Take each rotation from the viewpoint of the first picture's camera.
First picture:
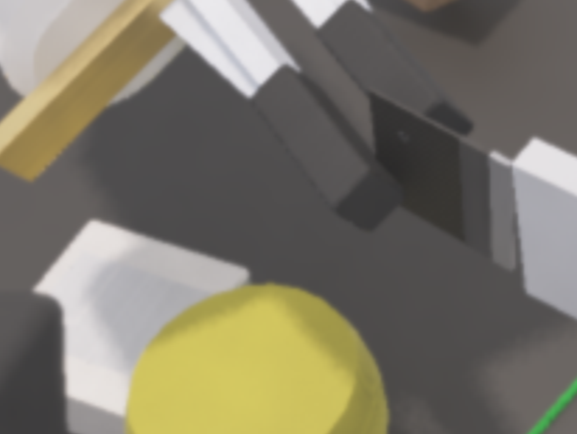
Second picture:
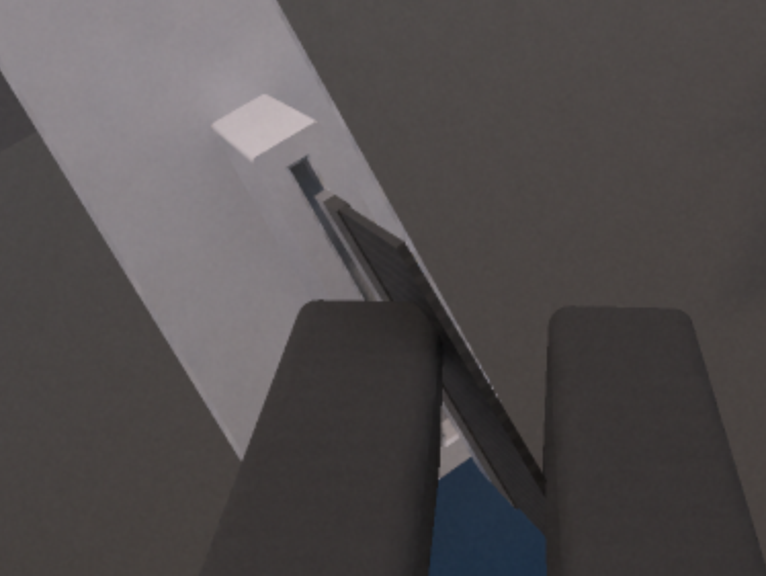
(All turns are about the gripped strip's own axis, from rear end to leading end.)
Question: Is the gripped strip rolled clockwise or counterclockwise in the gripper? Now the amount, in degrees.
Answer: 33° clockwise

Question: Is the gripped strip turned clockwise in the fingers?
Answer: Yes
